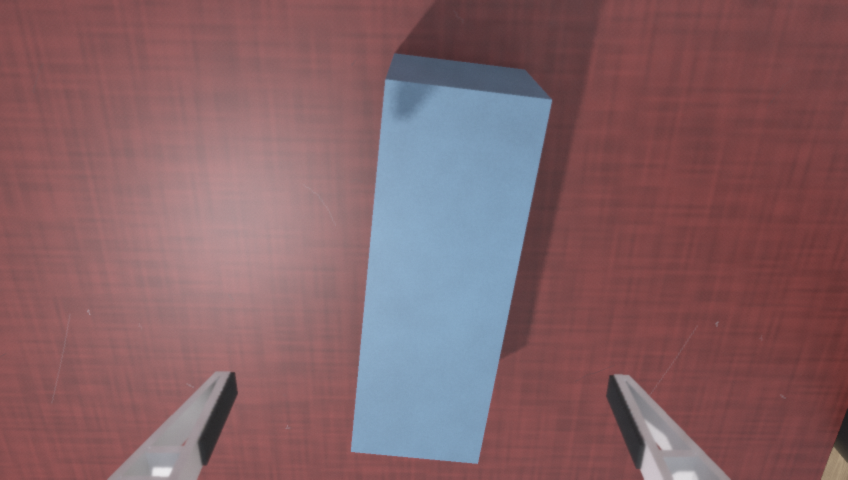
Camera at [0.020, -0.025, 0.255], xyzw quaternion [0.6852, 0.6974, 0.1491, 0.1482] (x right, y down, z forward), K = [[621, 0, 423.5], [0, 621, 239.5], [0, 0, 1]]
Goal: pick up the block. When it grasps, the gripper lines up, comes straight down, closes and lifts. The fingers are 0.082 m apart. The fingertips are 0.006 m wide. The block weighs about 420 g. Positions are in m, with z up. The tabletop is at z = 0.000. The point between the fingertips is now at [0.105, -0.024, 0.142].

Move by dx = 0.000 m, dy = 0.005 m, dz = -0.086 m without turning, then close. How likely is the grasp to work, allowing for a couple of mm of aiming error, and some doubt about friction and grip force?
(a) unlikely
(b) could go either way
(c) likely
b
